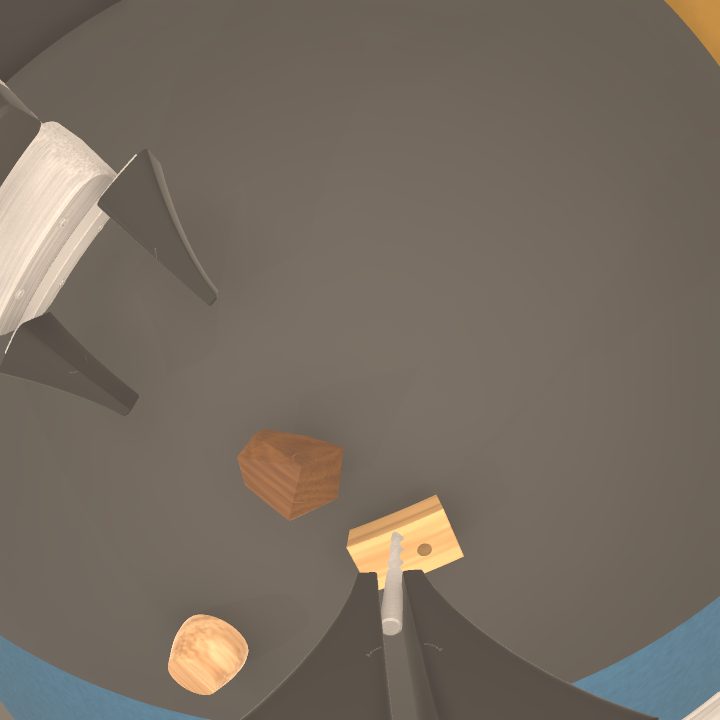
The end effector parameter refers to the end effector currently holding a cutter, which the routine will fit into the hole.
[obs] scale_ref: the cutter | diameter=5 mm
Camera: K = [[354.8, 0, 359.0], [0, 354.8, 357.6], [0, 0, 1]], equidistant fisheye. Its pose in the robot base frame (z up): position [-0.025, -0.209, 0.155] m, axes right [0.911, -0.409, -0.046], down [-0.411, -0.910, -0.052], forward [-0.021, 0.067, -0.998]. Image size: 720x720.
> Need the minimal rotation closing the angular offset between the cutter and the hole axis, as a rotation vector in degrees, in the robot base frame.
[9, 1, 0]
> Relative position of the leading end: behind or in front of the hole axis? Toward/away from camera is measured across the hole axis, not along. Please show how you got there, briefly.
Leading end at [397, 536], hole at [424, 549]
Gap along the axis ≈ 5.2 mm
Pushed straight in, it lands at [397, 530]
Its miss has a component of 24.6 px toward the viewer
Scale that way ≈ 2.08 px/mm
Offset = 24.6 / 2.08 = 11.8 mm
Final answer: In front
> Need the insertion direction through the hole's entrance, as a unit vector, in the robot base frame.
[0.00, 0.00, -1.00]
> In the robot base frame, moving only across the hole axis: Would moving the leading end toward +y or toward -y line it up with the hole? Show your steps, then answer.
Move to the right ≈ 9.4 mm, along [0.98, -0.20, 0.00]
Move away from the viewer ≈ 11.8 mm, along [-0.20, -0.98, 0.00]
y: 9.4 × -0.2 + 11.8 × -0.98 = -13.4 mm
Final answer: -y
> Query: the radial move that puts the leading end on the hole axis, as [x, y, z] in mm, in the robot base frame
[6.8, -13.5, 0.0]
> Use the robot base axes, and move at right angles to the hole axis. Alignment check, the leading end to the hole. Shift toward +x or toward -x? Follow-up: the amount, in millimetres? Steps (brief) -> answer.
Move to the right ≈ 9.4 mm, along [0.98, -0.20, 0.00]
Move away from the viewer ≈ 11.8 mm, along [-0.20, -0.98, 0.00]
x: 9.4 × 0.98 + 11.8 × -0.2 = 6.9 mm
Final answer: 6.9 mm +x
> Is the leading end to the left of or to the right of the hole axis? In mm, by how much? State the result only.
9.4 mm left
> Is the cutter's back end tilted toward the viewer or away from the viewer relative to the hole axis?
Toward
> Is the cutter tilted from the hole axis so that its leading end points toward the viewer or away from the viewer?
Away
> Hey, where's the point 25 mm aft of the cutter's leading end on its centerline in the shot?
[396, 558]
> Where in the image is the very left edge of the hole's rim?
[417, 551]
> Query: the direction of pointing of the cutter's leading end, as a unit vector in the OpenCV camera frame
[0.12, 0.18, 0.98]
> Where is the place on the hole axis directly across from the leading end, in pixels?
[426, 555]
